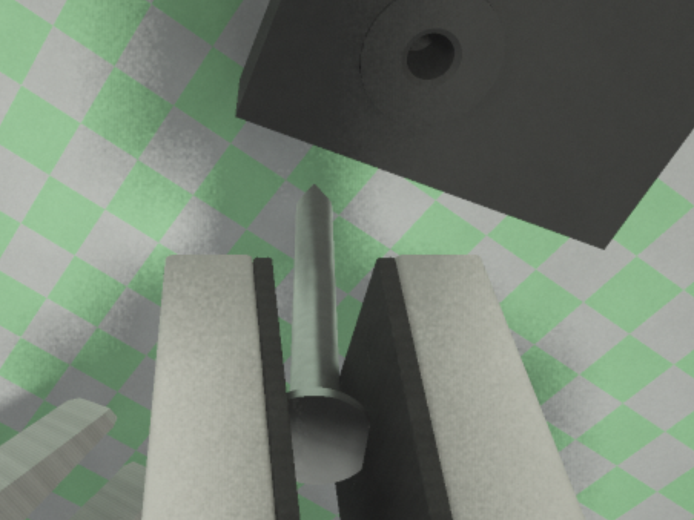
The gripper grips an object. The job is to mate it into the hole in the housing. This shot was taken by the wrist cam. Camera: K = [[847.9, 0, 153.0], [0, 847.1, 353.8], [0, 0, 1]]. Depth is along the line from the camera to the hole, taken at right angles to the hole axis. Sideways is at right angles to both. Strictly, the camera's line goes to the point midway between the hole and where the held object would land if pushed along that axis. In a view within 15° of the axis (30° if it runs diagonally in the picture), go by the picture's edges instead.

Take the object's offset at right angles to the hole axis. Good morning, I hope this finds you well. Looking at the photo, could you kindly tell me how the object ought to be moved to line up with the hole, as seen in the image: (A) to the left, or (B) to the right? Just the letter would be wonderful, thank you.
B
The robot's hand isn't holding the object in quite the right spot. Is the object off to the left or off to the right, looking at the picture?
It's off to the left.
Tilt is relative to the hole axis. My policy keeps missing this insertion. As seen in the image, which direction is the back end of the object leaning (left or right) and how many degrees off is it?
Left, 1.9 degrees
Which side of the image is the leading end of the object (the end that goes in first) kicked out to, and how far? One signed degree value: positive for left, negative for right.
-1.9°
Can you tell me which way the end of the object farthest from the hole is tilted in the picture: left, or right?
Left
